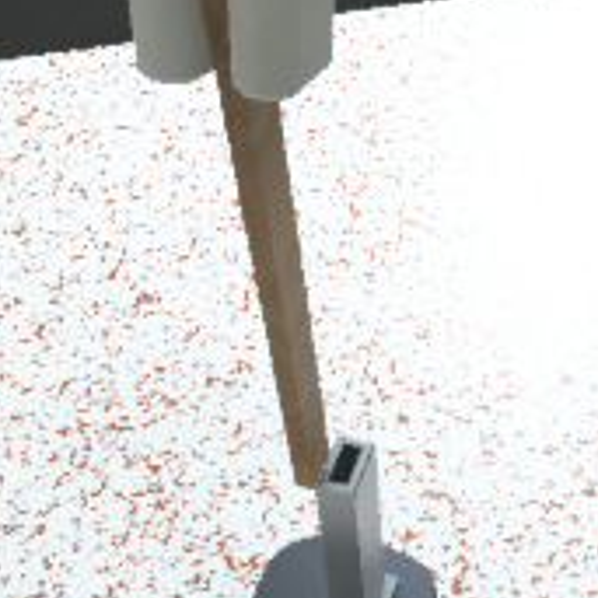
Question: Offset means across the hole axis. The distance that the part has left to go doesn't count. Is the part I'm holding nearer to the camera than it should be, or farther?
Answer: It's nearer than it should be.
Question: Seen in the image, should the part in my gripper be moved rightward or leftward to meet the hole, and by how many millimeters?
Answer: Rightward, 5 mm
